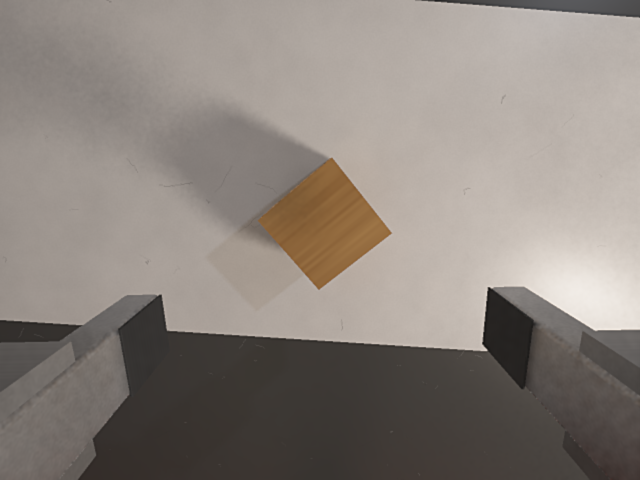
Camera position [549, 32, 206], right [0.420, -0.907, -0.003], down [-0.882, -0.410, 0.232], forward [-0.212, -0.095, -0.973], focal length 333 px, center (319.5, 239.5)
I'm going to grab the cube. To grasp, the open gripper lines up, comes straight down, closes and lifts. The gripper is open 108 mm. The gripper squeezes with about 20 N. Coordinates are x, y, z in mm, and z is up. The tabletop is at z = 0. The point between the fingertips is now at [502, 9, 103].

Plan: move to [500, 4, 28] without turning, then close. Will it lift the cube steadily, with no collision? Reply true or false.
false
